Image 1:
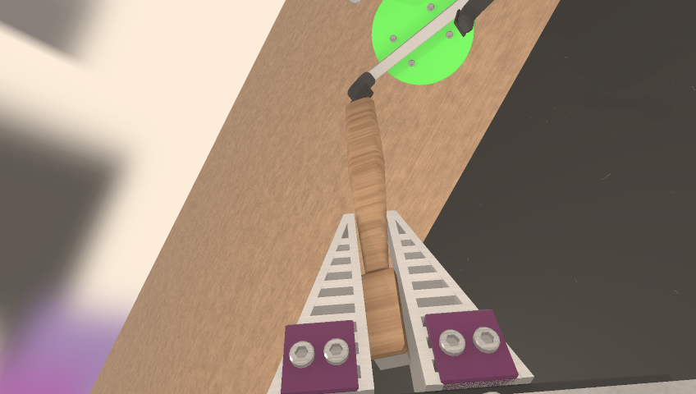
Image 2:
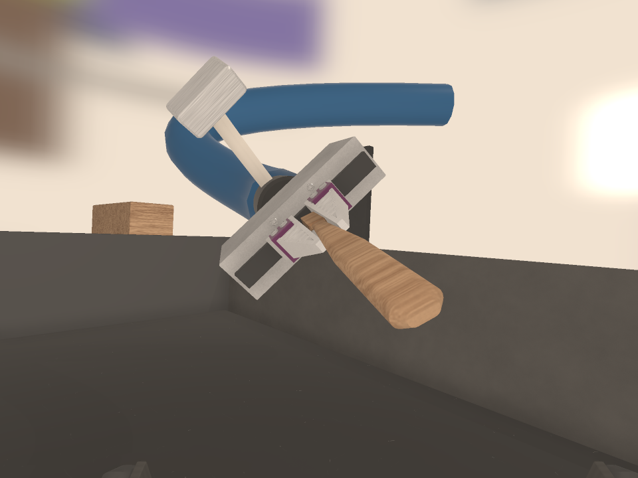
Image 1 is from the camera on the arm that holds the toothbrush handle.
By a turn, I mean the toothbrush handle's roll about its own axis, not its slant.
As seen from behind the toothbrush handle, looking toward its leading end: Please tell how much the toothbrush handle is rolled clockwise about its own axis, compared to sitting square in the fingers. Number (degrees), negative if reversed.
-17
